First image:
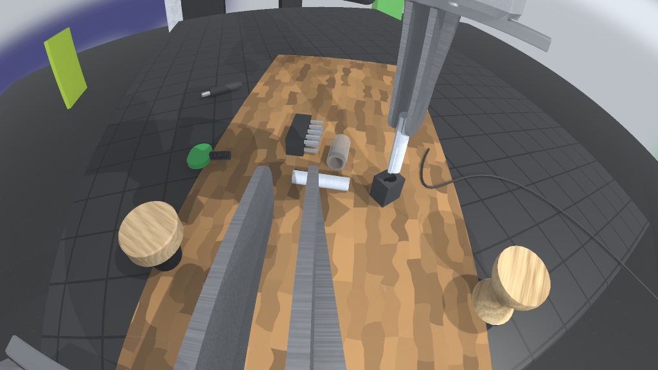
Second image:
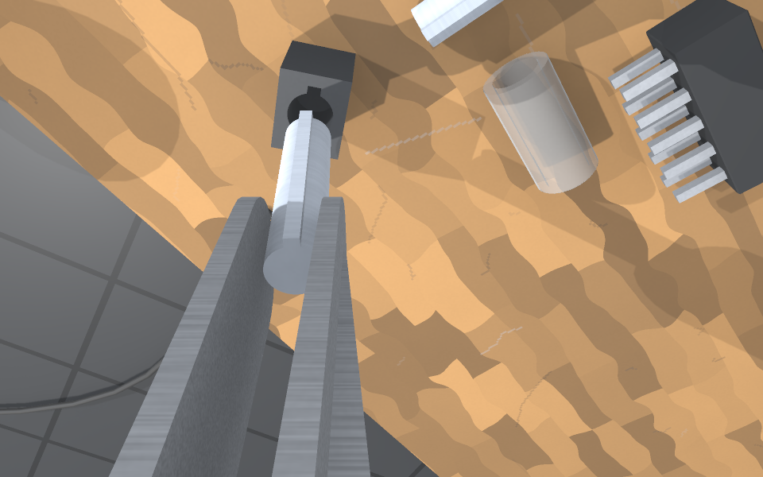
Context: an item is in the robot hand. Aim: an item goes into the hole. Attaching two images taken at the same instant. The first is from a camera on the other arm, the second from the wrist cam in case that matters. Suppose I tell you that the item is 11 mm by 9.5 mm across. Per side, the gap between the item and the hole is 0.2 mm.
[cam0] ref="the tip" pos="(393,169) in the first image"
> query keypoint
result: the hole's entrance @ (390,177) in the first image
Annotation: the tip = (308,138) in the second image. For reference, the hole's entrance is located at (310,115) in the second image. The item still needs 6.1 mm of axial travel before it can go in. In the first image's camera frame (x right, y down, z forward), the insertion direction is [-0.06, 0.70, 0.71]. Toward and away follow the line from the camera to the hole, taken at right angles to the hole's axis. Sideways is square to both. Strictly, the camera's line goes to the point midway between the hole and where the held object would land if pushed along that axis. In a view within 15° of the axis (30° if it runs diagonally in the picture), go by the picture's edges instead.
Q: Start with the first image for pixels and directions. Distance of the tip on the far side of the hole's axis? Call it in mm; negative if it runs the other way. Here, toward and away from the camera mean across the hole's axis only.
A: 2
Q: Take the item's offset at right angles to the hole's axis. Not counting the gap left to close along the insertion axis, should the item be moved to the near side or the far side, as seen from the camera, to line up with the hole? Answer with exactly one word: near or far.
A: near
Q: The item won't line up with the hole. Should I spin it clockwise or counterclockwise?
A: Spin it 12° clockwise.
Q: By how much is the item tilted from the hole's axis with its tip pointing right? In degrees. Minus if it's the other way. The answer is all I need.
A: 1
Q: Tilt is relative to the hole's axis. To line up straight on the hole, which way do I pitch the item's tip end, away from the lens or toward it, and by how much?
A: Away from the lens, 4°
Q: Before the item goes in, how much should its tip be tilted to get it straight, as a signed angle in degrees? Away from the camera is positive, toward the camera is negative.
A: +4°
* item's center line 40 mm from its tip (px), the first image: (406,118)
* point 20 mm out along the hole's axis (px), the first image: (396,155)
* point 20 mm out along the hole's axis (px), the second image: (299,156)
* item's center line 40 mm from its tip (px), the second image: (295,259)
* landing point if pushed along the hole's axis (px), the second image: (311,126)
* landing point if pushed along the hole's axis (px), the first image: (391,175)
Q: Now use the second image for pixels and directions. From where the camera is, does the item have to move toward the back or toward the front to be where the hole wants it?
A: front
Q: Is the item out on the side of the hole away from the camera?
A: Yes
